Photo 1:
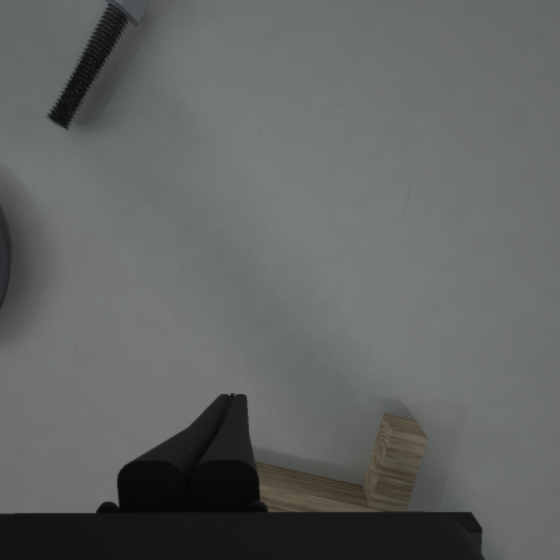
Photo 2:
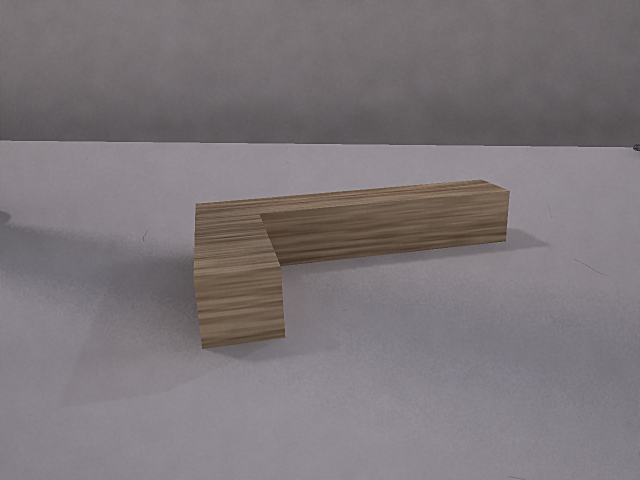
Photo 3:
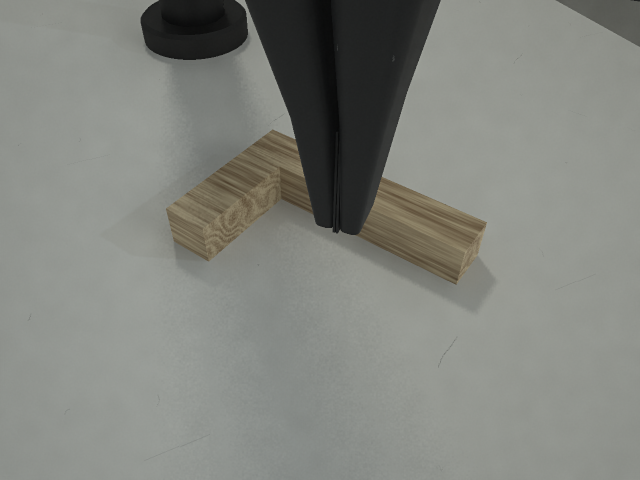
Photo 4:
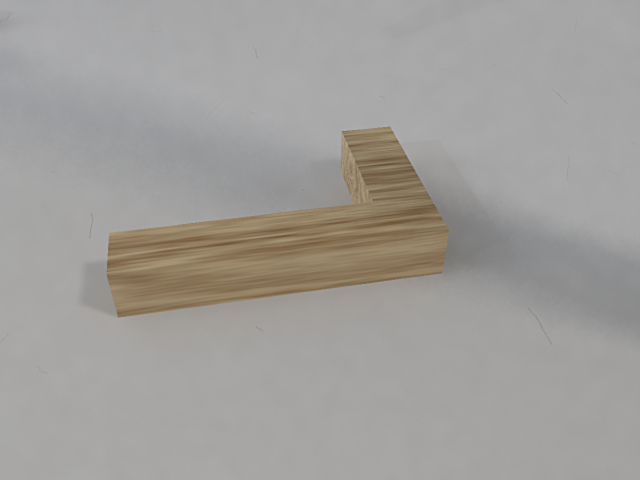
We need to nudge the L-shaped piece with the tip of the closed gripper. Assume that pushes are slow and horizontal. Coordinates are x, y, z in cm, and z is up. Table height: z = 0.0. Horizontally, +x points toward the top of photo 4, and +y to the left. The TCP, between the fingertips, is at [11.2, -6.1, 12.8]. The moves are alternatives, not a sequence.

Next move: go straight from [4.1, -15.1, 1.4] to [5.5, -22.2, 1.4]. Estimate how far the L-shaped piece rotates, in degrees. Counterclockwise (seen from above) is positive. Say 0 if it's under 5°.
-9

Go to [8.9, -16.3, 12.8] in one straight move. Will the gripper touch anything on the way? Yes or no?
No

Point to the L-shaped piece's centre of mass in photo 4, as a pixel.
[314, 229]

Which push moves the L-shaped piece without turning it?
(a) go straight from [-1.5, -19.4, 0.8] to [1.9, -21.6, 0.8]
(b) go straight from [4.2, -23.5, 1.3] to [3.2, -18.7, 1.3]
(b)

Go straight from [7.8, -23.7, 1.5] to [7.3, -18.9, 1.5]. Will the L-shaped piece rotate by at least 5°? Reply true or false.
true

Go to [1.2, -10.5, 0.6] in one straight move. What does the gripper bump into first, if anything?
The L-shaped piece

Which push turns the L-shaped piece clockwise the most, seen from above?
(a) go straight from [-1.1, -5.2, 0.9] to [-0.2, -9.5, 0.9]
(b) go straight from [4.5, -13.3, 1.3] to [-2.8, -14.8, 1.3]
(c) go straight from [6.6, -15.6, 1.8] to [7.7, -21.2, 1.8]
(c)

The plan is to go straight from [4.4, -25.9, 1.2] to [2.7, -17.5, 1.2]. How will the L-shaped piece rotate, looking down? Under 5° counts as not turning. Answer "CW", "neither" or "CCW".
neither

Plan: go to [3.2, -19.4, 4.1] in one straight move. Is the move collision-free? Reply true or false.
true

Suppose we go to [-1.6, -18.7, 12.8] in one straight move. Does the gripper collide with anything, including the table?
No
